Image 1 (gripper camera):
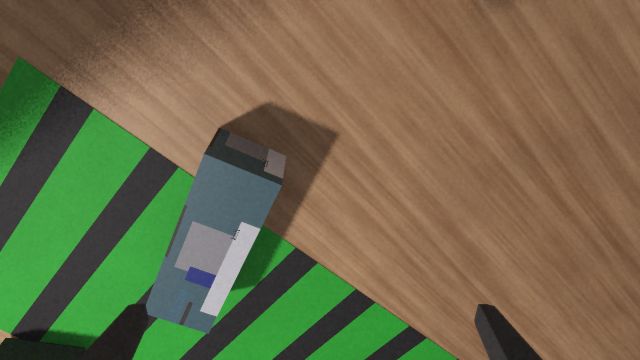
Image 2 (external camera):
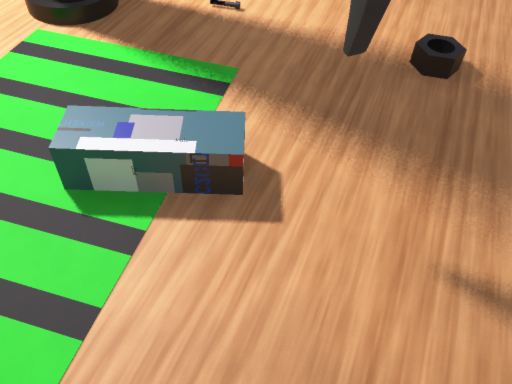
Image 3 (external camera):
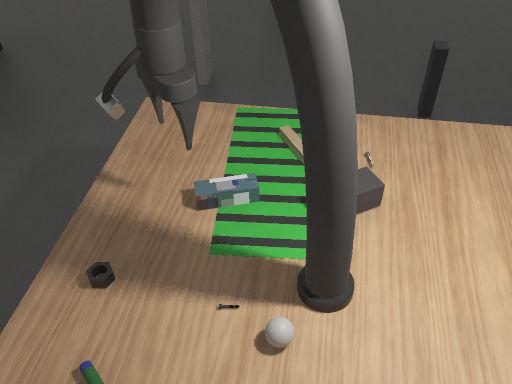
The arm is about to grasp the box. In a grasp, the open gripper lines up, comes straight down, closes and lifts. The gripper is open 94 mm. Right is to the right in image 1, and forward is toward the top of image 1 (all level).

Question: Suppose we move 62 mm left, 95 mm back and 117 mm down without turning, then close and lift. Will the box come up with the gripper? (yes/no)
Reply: yes

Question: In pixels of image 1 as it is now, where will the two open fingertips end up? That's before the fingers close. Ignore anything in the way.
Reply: (142, 286) and (291, 287)

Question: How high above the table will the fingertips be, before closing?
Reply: 23 mm
